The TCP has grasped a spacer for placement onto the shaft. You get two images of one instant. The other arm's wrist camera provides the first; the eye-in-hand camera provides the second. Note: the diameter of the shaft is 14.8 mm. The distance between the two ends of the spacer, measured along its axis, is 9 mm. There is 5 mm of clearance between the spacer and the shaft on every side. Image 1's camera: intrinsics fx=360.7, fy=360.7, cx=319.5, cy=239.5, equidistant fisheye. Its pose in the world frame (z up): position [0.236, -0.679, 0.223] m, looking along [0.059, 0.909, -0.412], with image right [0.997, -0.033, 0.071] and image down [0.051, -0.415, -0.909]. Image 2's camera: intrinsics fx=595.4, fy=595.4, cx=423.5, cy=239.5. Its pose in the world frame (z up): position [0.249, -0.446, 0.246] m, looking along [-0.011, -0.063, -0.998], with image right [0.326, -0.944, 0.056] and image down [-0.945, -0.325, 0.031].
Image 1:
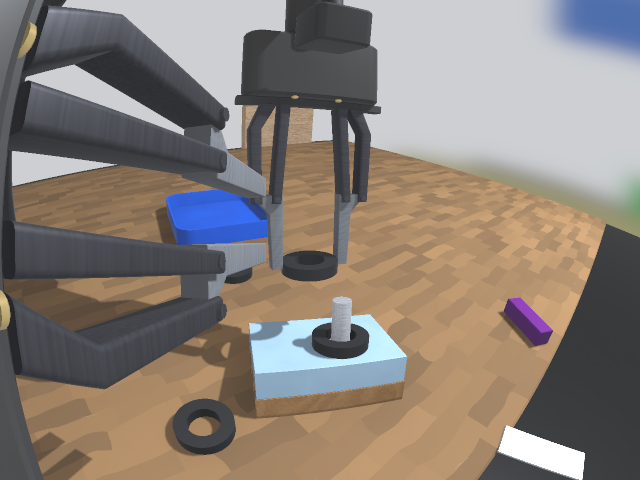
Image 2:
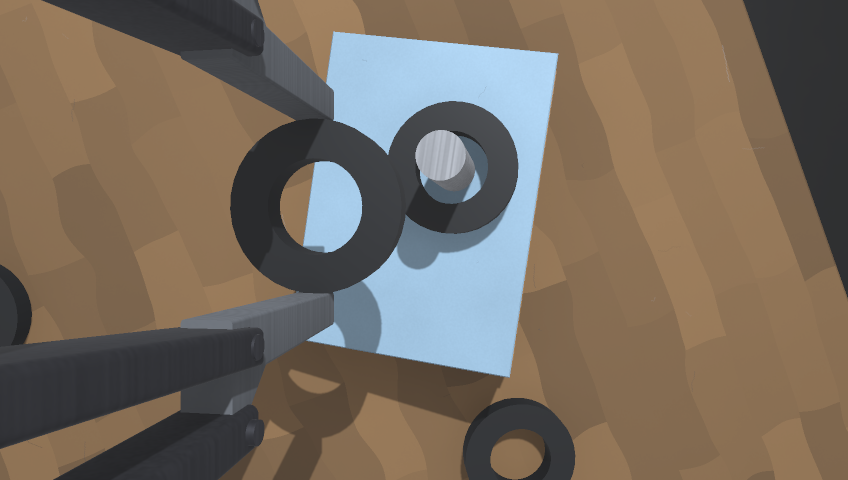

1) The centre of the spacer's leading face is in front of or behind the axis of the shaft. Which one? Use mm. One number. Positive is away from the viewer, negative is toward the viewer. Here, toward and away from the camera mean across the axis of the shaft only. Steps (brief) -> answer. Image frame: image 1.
Leading end at (309, 270), shaft at (342, 300)
Gap along the axis ≈ 16.1 mm
Pushed straight on, it lands at (309, 289)
Its miss has a component of 9.8 px away from the viewer
Scale that way ≈ 0.46 px/mm
Offset = 9.8 / 0.46 = 21.3 mm
Answer: +21.3
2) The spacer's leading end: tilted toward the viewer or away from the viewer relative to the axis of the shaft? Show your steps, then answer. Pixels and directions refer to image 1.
If it were straight, the spacer would be seen about 73° from end-on
It's seen about 68° from end-on
Its tail end leans 73 - 68 = 5° toward the viewer, so its leading end points away from the viewer
Answer: Away
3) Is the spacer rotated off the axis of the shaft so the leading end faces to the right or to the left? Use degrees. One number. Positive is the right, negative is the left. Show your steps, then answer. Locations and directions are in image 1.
Leading end at (309, 270)
10 mm back along its center line: (309, 258)
If it were straight, that would be at (309, 258)
The difference has a component of 0.2 px to the left
At about 1.26 px/mm, that's 0.2 / 1.26 = 0.2 mm
Its tail end leans asin(0.2 / 10) = 1° that way, so its leading end points to the right
Answer: +1
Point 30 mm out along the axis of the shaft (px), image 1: (343, 262)
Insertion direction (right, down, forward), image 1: [-0.02, 0.98, 0.22]
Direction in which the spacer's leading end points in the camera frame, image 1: [0.00, 0.96, 0.29]
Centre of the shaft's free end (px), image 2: (440, 155)
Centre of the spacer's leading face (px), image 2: (324, 207)
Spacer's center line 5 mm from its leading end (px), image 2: (319, 206)
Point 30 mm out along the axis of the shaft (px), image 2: (424, 137)
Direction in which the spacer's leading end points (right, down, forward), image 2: [0.09, -0.05, 0.99]
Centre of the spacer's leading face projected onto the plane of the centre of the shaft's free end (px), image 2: (341, 209)
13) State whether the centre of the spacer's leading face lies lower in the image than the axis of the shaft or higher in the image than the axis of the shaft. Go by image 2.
Lower
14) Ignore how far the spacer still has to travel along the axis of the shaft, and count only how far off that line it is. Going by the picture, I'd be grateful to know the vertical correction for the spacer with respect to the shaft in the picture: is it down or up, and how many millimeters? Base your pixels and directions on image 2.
Up, 15.7 mm
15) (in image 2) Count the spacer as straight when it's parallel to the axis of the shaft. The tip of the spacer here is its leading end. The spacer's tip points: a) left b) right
a
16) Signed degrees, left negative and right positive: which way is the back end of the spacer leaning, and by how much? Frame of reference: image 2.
+4°
